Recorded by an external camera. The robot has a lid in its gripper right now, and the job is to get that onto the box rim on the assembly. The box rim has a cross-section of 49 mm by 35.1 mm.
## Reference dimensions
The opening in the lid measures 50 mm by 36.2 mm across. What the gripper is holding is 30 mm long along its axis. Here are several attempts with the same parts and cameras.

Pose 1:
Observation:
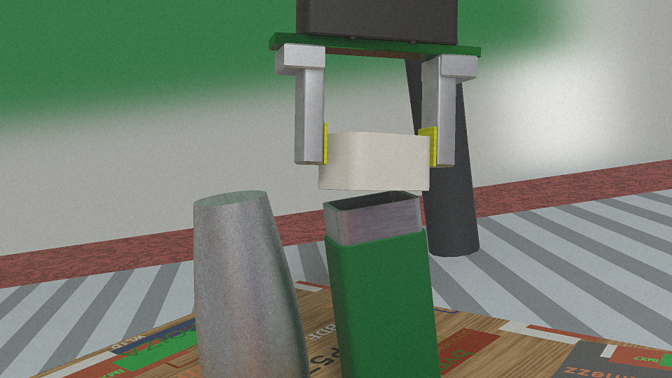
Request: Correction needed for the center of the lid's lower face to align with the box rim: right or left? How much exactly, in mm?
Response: Left, 3 mm
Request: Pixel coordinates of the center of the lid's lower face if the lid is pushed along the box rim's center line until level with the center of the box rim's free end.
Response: [375, 201]
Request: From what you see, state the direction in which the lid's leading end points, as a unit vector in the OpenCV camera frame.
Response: [-0.02, 1.00, 0.02]

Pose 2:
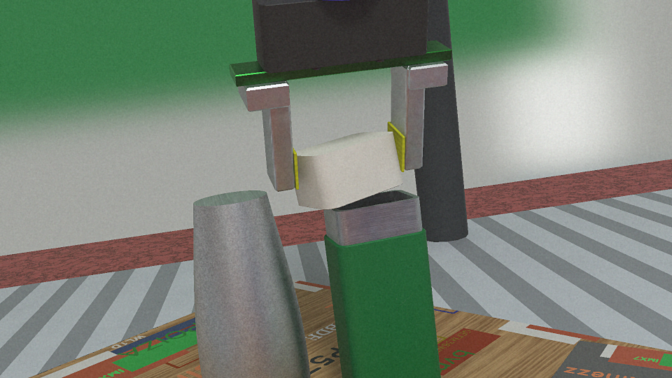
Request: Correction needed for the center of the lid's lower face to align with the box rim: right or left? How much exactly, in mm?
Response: Right, 10 mm
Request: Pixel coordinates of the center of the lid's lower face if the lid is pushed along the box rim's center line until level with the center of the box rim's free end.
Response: [351, 199]
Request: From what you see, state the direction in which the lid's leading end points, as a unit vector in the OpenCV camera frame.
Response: [0.21, 0.96, 0.20]

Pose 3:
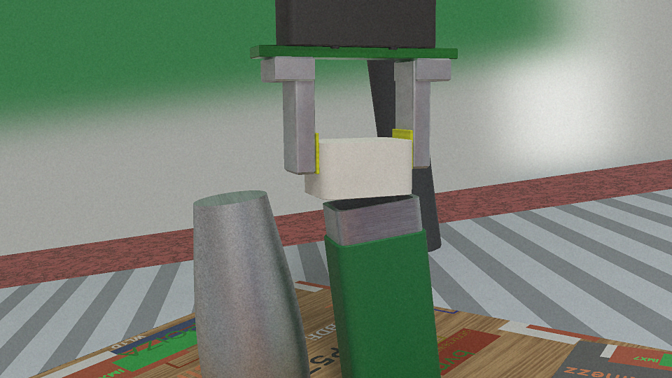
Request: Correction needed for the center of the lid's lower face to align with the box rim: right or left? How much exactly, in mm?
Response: Right, 6 mm
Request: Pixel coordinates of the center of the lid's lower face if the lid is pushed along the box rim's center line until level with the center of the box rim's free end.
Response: [358, 200]
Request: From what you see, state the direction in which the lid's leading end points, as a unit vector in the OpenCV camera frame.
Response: [0.01, 0.99, 0.13]

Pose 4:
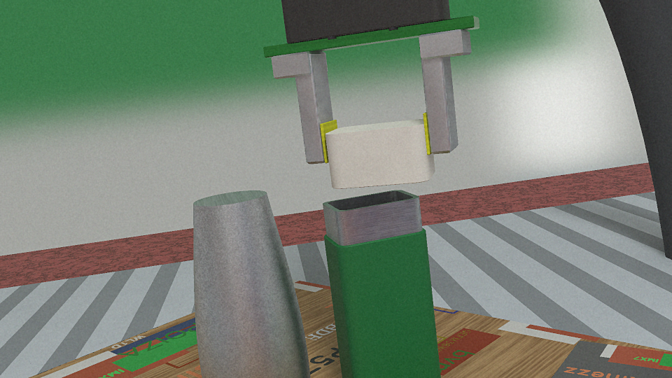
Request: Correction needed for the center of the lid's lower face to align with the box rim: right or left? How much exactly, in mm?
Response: Left, 10 mm
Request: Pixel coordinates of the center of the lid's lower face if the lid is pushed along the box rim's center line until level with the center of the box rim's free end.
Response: [386, 198]
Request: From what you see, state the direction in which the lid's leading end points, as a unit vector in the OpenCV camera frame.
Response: [0.12, 0.98, 0.17]

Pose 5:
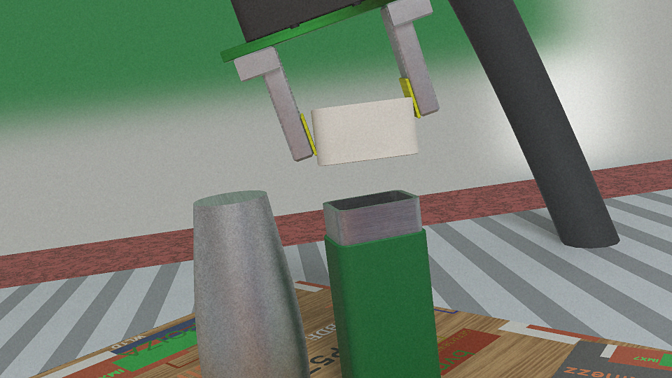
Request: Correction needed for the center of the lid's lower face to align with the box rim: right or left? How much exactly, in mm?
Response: Left, 1 mm
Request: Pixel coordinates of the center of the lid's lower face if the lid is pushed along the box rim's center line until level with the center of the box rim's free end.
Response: [371, 201]
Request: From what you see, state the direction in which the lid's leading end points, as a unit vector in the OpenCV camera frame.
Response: [0.13, 0.99, 0.08]

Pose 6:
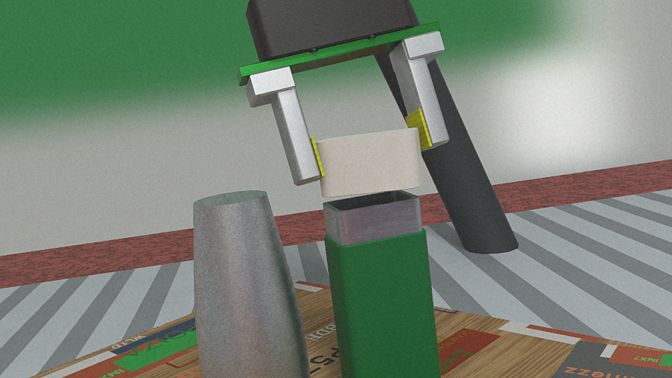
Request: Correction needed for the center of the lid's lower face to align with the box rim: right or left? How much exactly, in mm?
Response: Left, 3 mm
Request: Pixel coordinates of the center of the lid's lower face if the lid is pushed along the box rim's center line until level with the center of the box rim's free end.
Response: [375, 200]
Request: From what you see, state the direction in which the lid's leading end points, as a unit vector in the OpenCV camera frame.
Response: [0.13, 0.98, 0.12]

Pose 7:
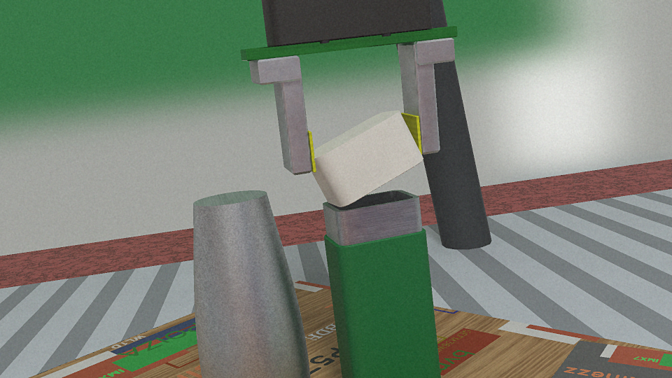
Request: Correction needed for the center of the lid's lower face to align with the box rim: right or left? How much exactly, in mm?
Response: Left, 4 mm
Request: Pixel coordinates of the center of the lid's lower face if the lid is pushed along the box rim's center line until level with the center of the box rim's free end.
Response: [376, 198]
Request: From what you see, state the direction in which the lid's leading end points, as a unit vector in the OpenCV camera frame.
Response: [0.46, 0.87, 0.19]

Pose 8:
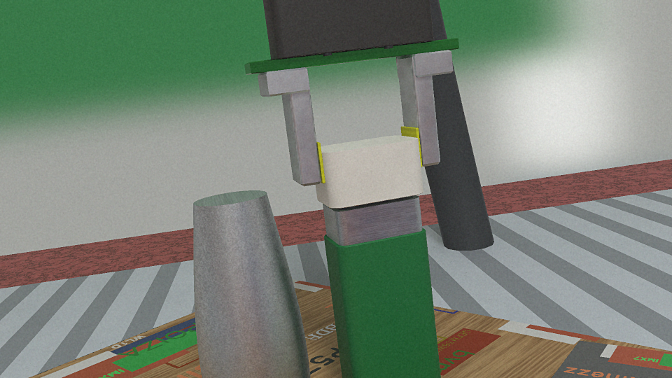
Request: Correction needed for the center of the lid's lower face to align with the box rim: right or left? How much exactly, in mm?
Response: 0 mm
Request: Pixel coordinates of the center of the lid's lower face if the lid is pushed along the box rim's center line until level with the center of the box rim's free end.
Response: [369, 200]
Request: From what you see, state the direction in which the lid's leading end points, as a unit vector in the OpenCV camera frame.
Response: [0.12, 0.98, 0.17]
